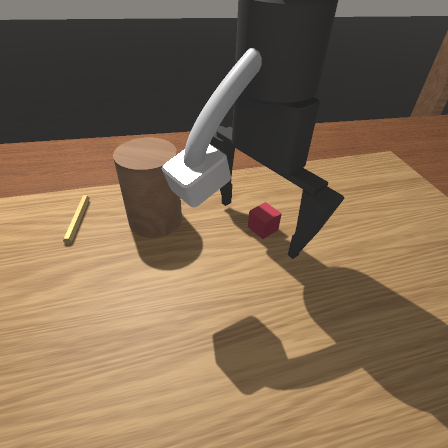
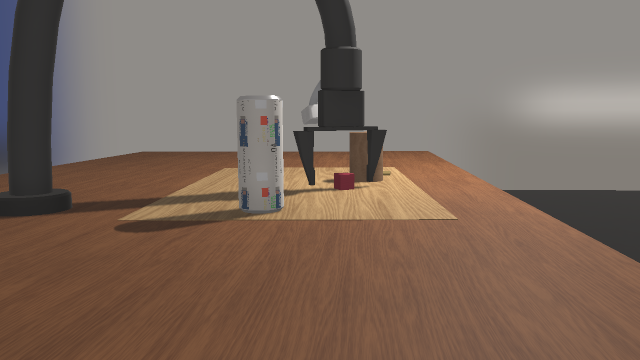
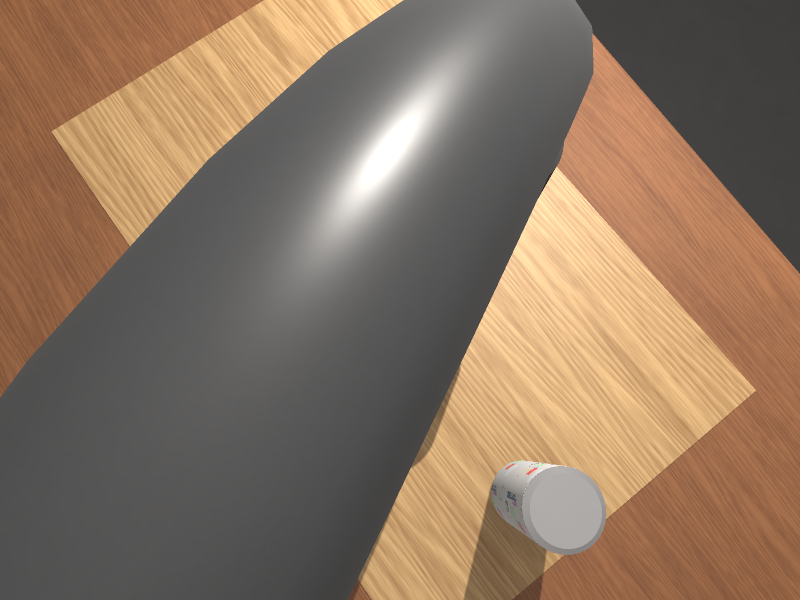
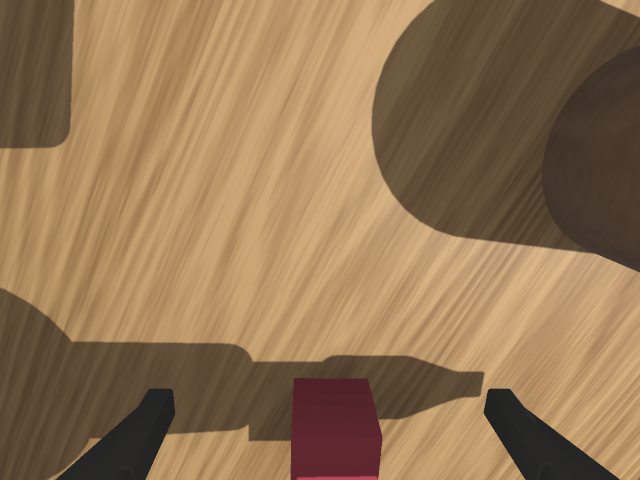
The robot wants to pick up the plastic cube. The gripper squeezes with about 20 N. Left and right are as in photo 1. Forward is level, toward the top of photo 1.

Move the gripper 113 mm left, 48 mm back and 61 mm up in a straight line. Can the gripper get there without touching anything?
No.
